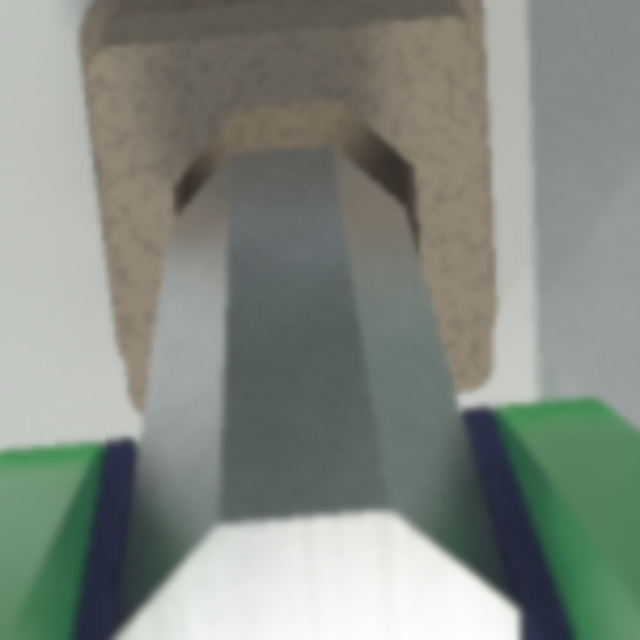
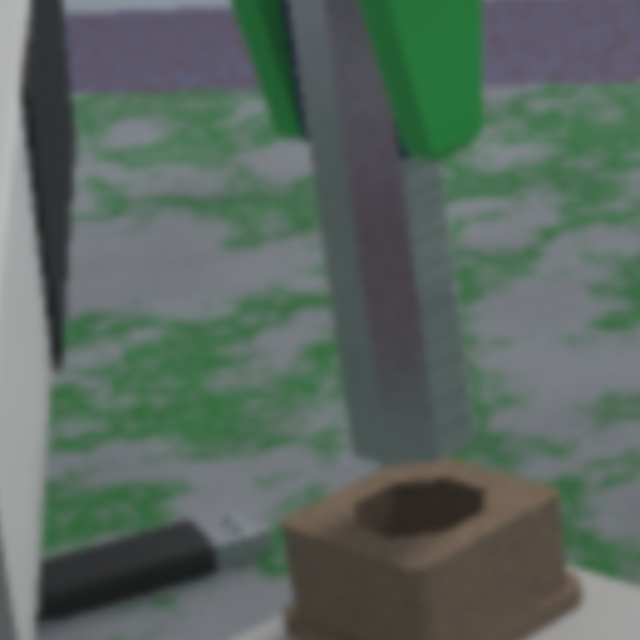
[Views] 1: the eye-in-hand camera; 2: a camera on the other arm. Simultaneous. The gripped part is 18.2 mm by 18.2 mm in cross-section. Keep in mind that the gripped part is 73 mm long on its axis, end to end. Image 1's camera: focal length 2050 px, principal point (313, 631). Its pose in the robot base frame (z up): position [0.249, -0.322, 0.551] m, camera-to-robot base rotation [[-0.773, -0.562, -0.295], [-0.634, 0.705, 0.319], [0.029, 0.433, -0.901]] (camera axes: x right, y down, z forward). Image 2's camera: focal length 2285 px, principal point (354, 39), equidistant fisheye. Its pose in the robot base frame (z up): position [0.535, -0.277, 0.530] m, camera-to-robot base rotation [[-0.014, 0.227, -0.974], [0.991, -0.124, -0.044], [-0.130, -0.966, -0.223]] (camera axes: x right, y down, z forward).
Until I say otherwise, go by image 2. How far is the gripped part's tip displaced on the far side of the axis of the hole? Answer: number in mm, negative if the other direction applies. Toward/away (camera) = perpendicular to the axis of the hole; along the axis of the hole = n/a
-0.6
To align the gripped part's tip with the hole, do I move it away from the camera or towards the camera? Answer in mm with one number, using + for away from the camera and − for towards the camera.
0.6
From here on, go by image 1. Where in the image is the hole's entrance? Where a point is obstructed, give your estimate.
(298, 226)
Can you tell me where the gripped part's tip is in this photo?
(290, 265)
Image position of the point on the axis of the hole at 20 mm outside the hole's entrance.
(304, 295)
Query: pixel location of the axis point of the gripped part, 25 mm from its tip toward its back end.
(297, 368)
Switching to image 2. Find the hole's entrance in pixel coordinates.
(419, 507)
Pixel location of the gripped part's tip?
(414, 439)
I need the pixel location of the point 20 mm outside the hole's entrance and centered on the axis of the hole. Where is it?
(403, 386)
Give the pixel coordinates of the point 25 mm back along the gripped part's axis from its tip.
(393, 283)
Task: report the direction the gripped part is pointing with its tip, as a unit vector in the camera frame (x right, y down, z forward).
[0.13, 0.97, 0.22]
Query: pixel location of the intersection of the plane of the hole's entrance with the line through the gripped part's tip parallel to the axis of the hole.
(423, 508)
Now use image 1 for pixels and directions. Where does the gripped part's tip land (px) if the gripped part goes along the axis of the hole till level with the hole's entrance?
(288, 227)
